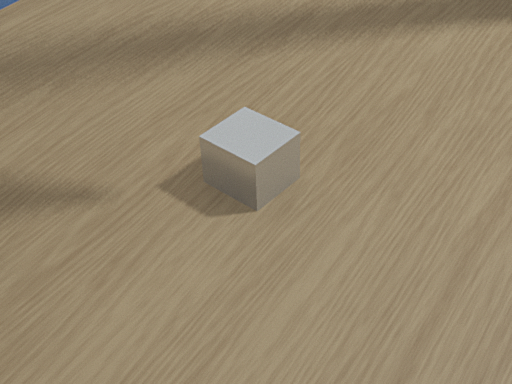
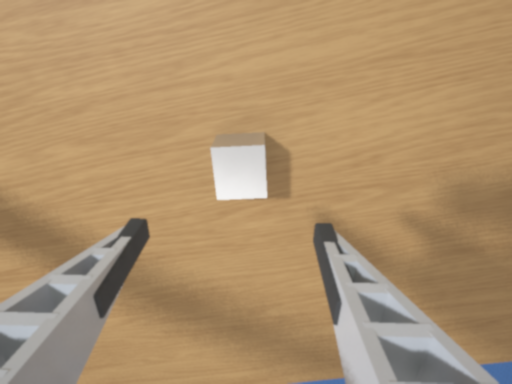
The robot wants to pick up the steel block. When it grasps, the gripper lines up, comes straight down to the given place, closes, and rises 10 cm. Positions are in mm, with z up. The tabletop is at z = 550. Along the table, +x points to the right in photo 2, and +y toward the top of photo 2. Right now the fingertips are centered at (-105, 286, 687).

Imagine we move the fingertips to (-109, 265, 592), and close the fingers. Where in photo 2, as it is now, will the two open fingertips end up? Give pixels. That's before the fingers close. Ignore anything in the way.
(194, 176) and (283, 178)

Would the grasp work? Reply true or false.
false

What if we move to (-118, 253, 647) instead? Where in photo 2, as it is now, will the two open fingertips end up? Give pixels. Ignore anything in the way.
(158, 238) and (271, 241)

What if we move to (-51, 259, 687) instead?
(290, 284) and (440, 289)

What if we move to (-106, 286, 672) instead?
(157, 208) and (304, 211)
